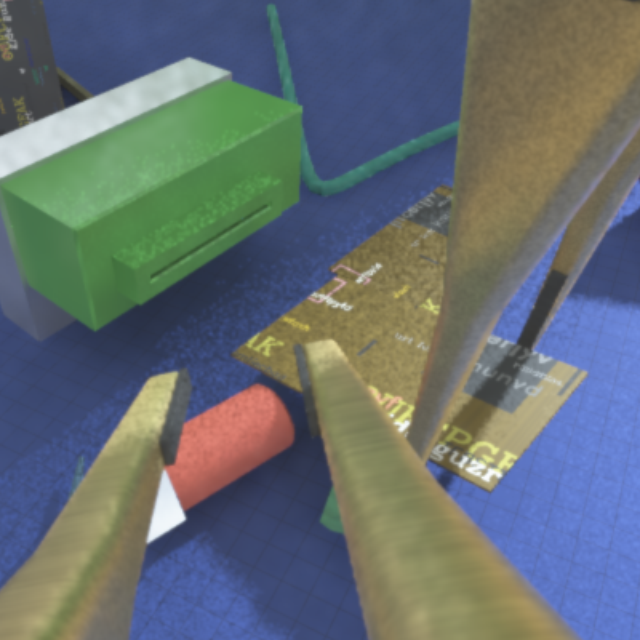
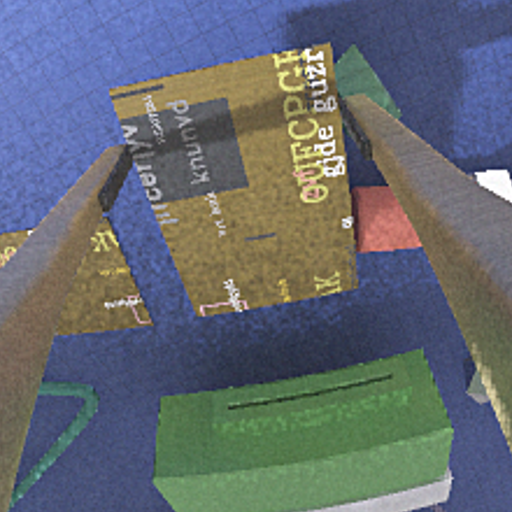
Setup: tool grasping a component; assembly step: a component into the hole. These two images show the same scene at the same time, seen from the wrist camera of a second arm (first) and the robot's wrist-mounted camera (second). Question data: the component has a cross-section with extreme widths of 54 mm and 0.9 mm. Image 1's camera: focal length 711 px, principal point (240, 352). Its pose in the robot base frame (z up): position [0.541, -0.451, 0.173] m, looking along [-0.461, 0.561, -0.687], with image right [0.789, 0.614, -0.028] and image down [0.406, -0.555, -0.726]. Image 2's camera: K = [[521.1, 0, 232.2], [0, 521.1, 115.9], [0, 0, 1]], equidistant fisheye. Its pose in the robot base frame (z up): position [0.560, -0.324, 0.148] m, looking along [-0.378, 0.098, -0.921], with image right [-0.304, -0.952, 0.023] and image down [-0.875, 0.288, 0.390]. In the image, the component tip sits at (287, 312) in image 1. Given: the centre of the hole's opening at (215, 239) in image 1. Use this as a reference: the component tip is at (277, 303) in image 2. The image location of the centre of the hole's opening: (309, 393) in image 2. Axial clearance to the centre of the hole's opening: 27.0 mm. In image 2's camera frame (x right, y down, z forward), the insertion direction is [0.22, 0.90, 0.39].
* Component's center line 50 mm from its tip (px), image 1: (421, 373)
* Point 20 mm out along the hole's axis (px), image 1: (261, 263)
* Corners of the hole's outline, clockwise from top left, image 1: (153, 275), (269, 203), (269, 207), (154, 279)
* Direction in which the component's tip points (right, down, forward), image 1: [-0.72, -0.38, 0.58]
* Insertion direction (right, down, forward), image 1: [-0.73, -0.45, 0.51]
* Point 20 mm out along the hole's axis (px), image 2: (302, 357)
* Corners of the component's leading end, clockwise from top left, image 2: (201, 314), (353, 287), (354, 289), (201, 316)
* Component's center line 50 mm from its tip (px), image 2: (247, 186)
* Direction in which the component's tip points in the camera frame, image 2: [0.21, 0.85, 0.48]
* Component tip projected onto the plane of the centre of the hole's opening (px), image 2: (289, 354)
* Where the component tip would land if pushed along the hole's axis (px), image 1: (227, 279)

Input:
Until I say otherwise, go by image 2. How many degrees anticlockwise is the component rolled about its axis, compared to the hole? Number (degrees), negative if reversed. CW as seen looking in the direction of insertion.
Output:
-1

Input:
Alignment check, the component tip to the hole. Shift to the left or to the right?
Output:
Right

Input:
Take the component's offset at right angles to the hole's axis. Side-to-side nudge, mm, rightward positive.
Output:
3.7 mm

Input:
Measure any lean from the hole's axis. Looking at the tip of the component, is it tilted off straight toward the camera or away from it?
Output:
Away

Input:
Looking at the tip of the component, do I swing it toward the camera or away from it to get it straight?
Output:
Toward

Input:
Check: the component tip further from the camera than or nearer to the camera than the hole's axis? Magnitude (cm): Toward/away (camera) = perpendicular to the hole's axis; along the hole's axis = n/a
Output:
Further, 1.94 cm

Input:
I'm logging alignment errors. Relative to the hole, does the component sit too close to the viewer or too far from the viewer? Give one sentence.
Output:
It sits too far from the viewer.
